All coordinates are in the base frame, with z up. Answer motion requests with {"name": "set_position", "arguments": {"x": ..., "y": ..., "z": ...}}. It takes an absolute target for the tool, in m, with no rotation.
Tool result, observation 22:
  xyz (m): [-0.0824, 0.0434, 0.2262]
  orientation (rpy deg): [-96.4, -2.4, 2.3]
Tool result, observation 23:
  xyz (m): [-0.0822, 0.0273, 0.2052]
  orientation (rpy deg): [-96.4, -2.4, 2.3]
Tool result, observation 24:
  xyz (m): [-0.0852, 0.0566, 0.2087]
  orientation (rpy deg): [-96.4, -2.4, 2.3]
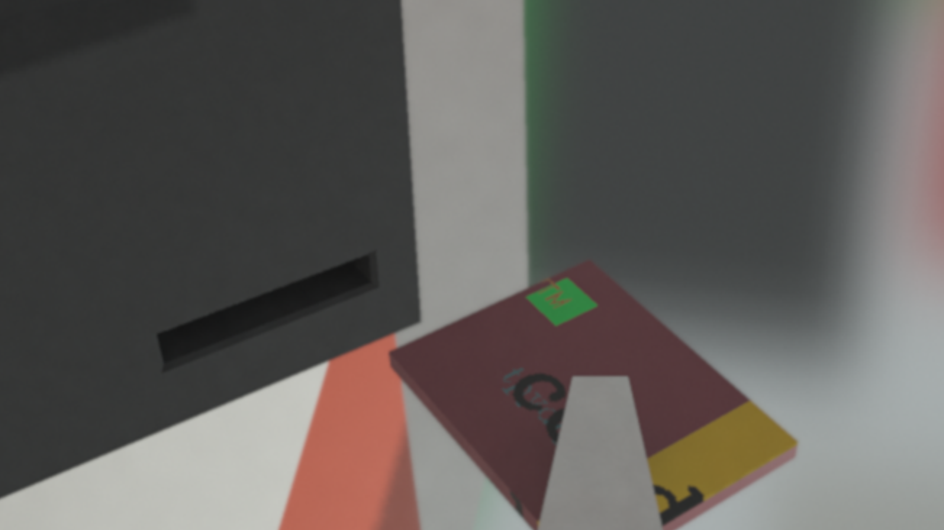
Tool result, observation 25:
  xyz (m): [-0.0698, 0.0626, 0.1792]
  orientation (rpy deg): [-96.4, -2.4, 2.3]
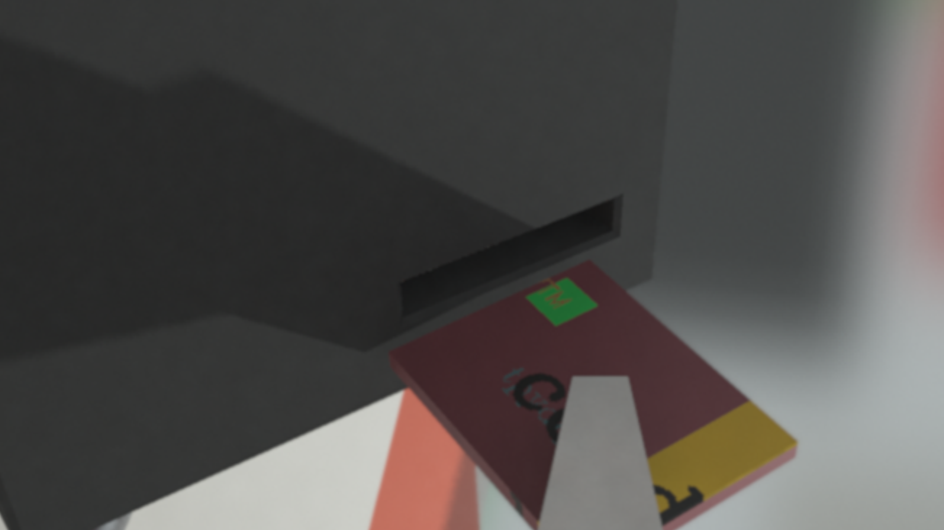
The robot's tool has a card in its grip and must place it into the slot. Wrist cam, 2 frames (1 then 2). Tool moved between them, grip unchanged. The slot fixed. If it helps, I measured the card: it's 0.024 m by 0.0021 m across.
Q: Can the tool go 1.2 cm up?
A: {"name": "set_position", "arguments": {"x": -0.0698, "y": 0.0626, "z": 0.1912}}
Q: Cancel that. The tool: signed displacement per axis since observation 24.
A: [0.0154, 0.0060, -0.0295]
